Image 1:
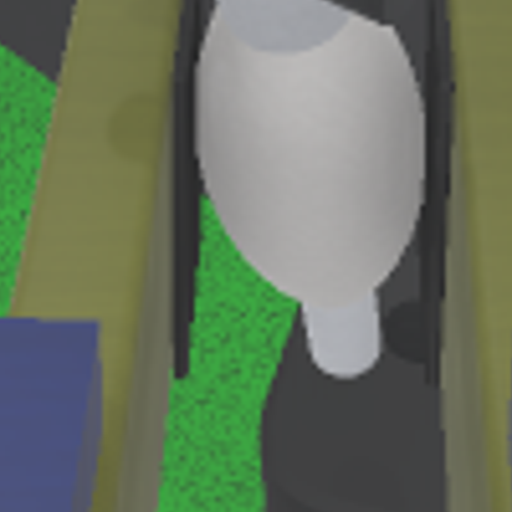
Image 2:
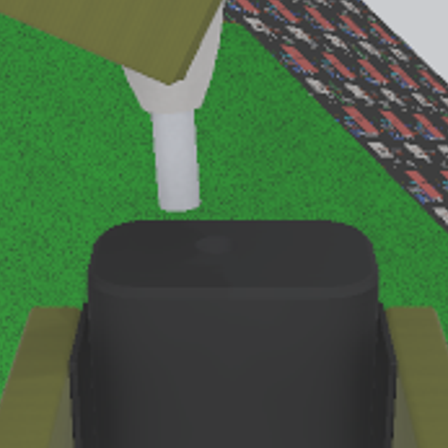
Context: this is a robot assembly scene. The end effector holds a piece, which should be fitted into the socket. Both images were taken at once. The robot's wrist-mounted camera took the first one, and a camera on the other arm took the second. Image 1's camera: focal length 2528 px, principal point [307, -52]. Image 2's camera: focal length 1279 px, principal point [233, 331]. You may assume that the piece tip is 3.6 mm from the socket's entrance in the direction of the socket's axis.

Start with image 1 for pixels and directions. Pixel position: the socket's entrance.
[418, 330]
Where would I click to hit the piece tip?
[346, 345]
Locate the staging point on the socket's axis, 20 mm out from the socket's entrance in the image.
[422, 181]
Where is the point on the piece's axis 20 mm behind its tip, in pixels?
[322, 204]
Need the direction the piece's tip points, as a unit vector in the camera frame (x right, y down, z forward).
[0.09, 0.58, 0.81]
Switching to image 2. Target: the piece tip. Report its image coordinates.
[179, 205]
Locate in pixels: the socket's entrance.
[216, 244]
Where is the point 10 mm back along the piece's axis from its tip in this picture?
[173, 125]
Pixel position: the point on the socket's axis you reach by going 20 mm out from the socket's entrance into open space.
[215, 83]
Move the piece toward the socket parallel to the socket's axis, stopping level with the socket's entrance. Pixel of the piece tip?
[180, 232]
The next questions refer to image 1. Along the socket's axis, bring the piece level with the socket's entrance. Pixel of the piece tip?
[346, 369]
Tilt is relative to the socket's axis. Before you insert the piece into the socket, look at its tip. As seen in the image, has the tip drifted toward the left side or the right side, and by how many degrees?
The right side, 4 degrees
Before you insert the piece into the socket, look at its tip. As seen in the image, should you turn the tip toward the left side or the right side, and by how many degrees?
The left side, 4 degrees
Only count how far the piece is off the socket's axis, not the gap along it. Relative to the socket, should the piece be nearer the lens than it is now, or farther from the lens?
Farther
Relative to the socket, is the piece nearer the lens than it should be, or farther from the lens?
Nearer
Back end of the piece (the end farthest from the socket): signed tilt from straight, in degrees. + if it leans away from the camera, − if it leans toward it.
-2°
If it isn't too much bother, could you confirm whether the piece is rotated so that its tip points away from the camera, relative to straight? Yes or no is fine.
Yes
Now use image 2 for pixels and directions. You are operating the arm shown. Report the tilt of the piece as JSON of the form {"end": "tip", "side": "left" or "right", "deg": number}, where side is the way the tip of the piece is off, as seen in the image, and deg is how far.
{"end": "tip", "side": "right", "deg": 3}
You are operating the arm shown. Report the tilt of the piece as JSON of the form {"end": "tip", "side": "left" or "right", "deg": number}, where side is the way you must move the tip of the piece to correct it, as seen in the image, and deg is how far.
{"end": "tip", "side": "left", "deg": 3}
